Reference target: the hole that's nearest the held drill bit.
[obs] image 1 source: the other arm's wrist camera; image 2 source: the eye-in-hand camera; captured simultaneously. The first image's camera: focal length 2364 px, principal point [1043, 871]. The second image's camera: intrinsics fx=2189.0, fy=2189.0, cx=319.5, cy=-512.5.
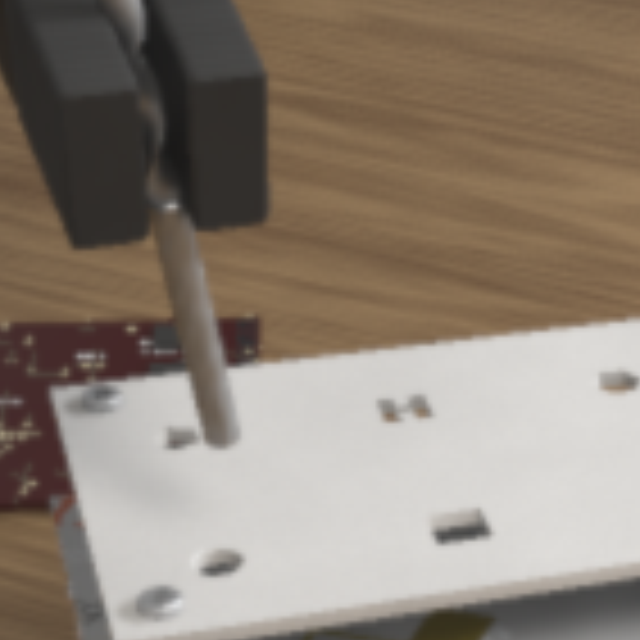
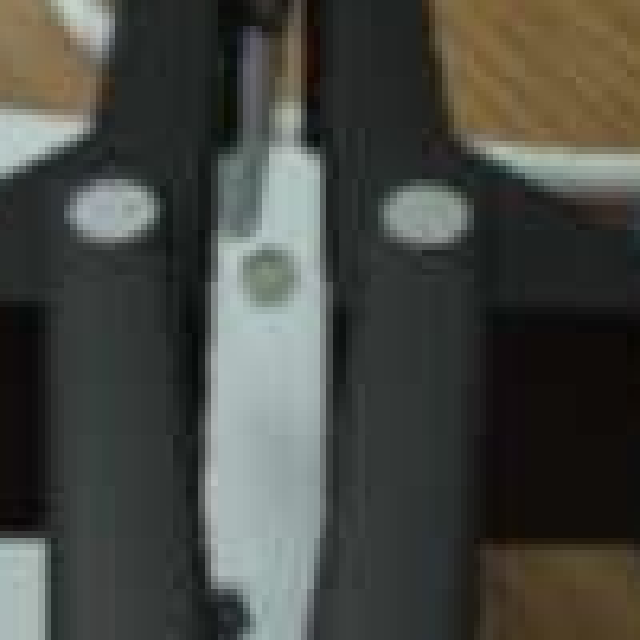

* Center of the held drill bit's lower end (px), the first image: [223, 440]
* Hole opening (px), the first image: [217, 561]
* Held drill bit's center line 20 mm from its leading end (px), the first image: [185, 280]
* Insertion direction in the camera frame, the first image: [-0.08, 0.77, 0.63]
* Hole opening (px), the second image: [270, 277]
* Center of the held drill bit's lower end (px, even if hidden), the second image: [235, 222]
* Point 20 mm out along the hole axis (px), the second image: [272, 165]
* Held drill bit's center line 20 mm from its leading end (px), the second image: [256, 84]
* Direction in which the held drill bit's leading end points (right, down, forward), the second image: [-0.11, 0.76, 0.64]
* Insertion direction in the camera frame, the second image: [-0.02, 0.72, 0.69]
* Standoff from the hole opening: 14 mm
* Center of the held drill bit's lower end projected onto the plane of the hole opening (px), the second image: [235, 297]
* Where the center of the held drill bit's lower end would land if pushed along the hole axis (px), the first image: [240, 547]
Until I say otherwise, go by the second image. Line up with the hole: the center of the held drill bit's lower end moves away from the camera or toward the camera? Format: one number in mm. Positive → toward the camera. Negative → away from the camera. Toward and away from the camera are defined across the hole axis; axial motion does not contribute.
-2
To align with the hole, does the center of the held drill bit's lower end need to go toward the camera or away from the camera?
Away
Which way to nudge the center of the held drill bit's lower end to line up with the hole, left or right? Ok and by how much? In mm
Right, 3 mm
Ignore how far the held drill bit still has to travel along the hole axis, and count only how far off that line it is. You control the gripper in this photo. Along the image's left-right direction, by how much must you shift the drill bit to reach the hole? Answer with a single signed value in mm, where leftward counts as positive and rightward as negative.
-3 mm
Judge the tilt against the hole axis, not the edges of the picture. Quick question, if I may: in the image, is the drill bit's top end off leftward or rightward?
It is off 5° rightward.
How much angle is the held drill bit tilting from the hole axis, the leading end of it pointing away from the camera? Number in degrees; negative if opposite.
-4
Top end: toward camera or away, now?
away
